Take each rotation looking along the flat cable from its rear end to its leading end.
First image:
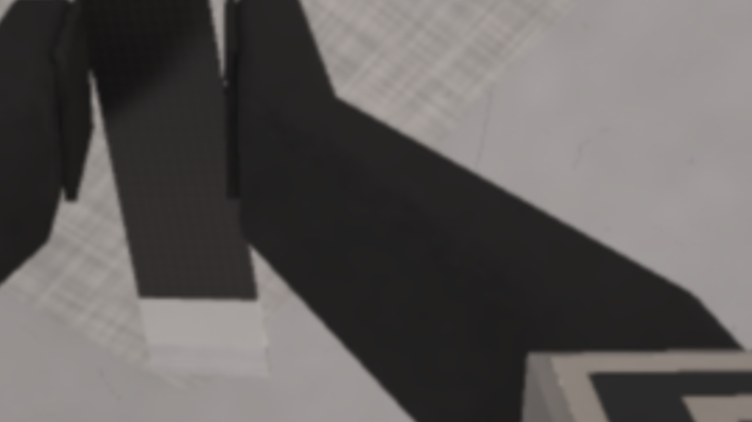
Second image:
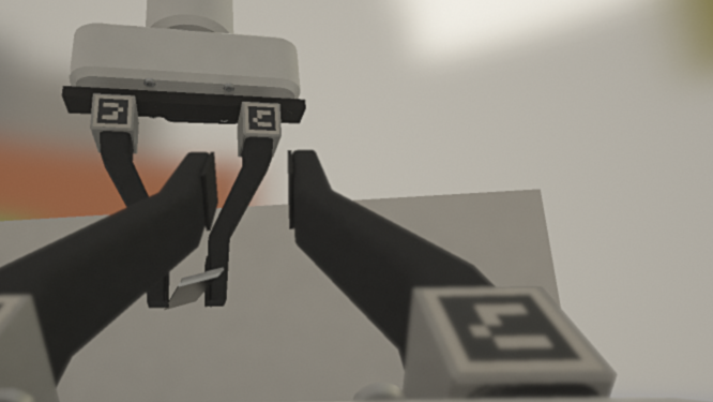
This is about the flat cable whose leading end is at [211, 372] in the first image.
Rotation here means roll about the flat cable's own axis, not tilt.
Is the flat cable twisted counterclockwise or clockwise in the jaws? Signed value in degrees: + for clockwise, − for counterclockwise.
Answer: 16

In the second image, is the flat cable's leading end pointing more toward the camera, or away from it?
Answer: Toward

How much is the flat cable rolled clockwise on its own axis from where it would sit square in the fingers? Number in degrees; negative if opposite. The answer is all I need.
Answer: 16
